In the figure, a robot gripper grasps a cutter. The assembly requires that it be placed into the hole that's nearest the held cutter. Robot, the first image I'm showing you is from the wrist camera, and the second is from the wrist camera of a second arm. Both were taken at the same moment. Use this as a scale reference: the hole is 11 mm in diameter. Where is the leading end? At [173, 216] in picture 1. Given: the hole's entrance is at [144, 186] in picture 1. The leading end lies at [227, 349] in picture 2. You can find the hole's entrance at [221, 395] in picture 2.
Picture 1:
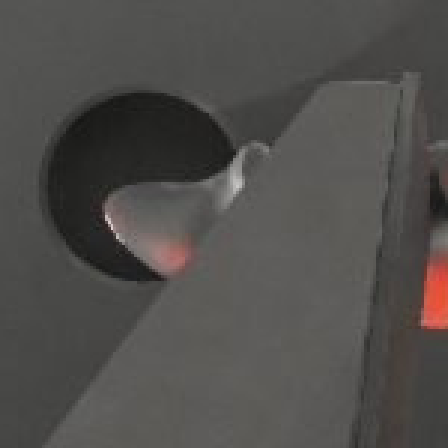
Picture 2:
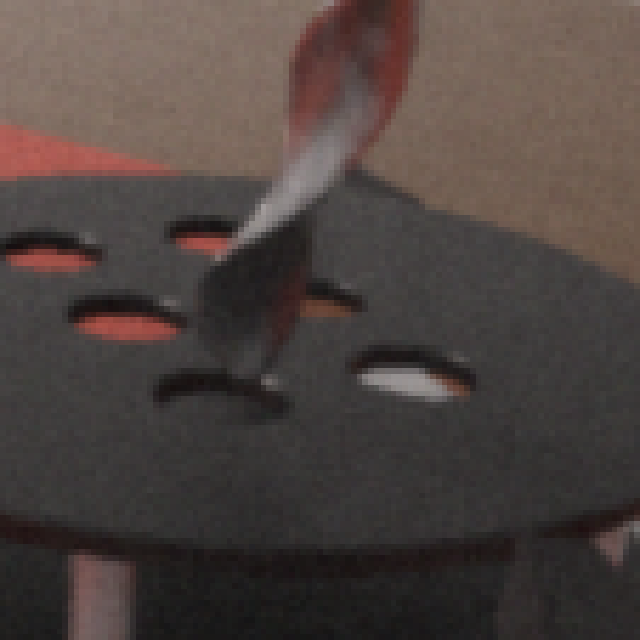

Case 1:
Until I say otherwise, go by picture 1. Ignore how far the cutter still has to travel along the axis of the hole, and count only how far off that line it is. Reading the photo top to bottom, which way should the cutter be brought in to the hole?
Toward the top
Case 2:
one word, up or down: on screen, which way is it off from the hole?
down
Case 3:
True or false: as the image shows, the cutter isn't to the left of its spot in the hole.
True
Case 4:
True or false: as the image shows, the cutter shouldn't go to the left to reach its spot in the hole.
False
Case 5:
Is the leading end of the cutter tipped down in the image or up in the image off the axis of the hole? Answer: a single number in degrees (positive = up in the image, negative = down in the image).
+0.3
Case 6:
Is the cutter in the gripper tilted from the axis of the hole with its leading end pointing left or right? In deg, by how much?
Left, 19.9°
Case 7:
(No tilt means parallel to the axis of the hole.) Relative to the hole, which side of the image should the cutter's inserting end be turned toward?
Right
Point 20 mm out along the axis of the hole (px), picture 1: [150, 189]
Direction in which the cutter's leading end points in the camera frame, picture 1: [-0.54, 0.04, 0.84]
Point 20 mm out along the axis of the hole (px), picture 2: [245, 157]
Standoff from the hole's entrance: 5.0 mm
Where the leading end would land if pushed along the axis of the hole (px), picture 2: [221, 406]
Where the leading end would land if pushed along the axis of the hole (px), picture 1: [171, 214]
